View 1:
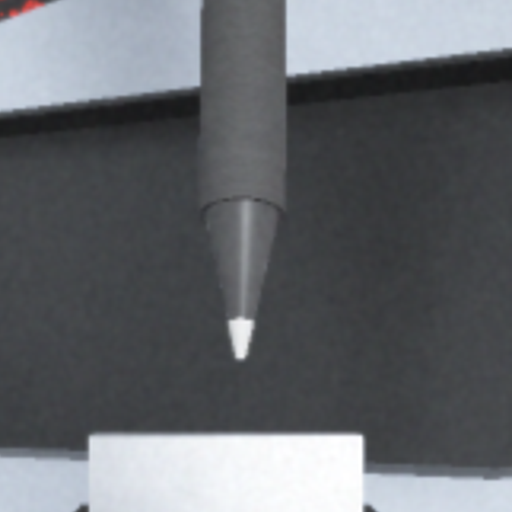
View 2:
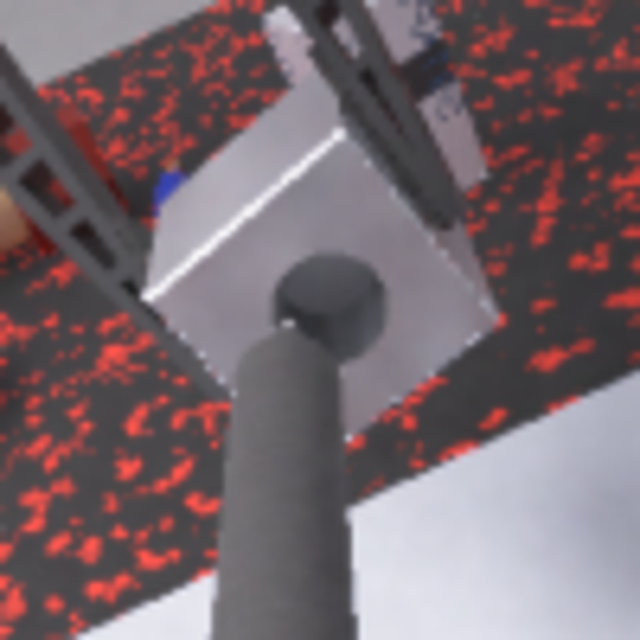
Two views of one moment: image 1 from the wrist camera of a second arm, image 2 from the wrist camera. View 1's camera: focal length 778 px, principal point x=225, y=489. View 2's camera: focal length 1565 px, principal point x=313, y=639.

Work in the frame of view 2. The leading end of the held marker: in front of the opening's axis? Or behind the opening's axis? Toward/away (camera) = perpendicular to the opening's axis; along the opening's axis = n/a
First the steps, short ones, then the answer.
View 2: leading end at x=287, y=324, opening at x=329, y=310
View 1: leading end at x=240, y=358, opening at x=220, y=450
Let g be the gap along the axis, d the offset away from view 2's camera, and s the offset to the right in view 2
s ≈ -5.8 mm
In view 2 it looks 1.1 mm out along the axis: 0.34 g + 0.94 d + 0.04 s = 1.1
In view 1 it looks 13.4 mm out along the axis: 0.99 g - 0.1 d - 0.07 s = 13.4
Solving: g = 12.8 mm, d = -3.2 mm
Answer: in front
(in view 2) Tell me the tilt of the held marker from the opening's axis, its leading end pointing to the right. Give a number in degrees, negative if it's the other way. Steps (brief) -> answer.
Leading end at x=287, y=324
50 mm back along its center line: x=285, y=487
If it were straight, that would be at x=297, y=492
The difference has a component of 10.8 px to the left
At about 9.67 px/mm, that's 10.8 / 9.67 = 1.1 mm
Its tail end leans asin(1.1 / 50) = 1° that way, so its leading end points to the right
Answer: 1
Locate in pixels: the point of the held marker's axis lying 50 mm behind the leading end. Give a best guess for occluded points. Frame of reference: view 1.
x=243, y=28
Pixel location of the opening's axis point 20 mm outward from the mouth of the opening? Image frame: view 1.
x=220, y=322
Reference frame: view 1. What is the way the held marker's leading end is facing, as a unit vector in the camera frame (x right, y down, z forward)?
[-0.01, 1.00, -0.05]
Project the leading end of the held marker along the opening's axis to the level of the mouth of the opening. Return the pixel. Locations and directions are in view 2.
x=286, y=292
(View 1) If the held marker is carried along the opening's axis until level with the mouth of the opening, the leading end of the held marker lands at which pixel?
x=240, y=445
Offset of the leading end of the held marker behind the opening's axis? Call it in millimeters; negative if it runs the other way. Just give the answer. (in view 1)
-5.9
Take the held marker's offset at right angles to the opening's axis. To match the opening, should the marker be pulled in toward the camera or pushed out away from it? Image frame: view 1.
Pushed out
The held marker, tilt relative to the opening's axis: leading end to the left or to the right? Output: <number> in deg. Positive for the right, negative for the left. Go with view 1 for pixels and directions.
-1
